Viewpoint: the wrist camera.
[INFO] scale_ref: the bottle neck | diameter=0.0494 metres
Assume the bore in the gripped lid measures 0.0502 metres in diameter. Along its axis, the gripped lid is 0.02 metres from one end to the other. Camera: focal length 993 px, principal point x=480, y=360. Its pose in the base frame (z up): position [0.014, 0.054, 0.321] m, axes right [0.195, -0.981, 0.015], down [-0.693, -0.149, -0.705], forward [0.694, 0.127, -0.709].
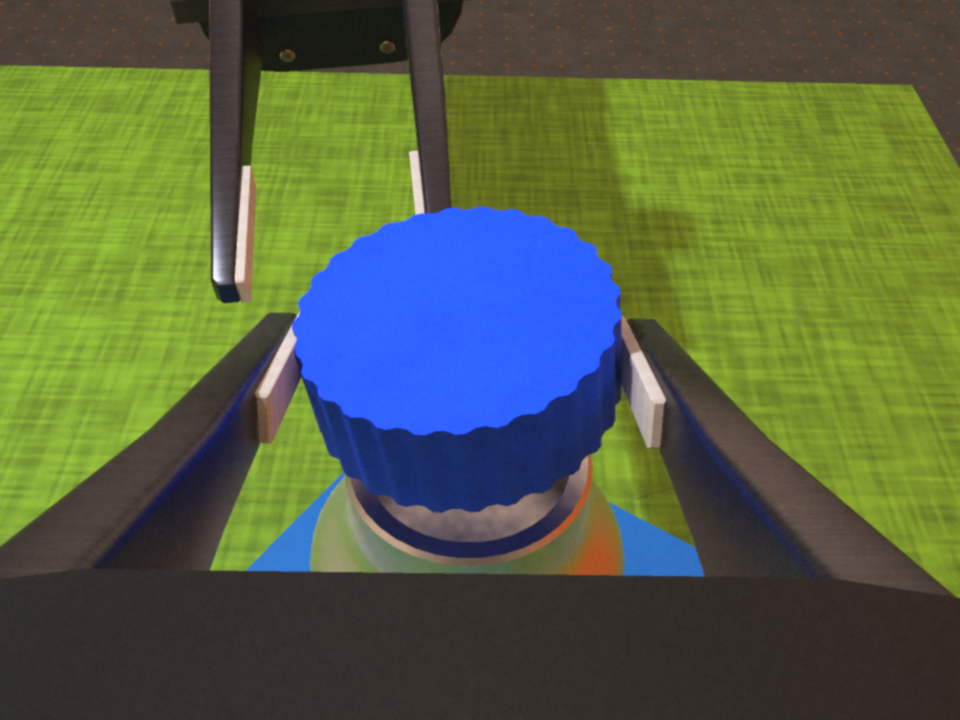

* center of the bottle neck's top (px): x=468, y=456
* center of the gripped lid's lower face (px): x=467, y=387
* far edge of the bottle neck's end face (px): x=469, y=371
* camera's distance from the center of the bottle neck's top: 19.8 cm
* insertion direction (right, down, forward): [-0.02, 0.71, 0.71]
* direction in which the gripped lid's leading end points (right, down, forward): [0.10, 0.69, 0.71]
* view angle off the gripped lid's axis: 43°
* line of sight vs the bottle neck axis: 39°
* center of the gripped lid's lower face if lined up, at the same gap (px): x=469, y=387
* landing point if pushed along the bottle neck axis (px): x=467, y=457
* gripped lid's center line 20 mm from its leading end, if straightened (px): x=468, y=306
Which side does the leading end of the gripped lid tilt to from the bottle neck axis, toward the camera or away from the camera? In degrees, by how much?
away, 1°
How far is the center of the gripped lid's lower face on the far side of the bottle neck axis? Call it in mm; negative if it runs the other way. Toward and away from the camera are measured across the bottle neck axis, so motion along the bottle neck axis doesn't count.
-0.2
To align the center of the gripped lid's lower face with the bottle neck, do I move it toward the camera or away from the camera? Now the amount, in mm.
away, 0.2 mm
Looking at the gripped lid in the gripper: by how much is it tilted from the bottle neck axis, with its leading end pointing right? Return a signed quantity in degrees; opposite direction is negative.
+7
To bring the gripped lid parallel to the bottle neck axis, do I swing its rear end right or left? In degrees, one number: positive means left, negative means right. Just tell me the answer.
-7
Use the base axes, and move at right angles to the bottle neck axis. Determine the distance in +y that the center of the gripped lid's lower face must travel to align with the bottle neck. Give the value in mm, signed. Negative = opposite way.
-0.3
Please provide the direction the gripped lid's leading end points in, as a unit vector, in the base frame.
[0.03, -0.11, -0.99]
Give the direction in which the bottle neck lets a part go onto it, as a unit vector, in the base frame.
[0.00, 0.00, -1.00]
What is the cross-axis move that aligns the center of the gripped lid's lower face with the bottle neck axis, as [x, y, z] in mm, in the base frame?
[0.2, -0.3, 0.0]
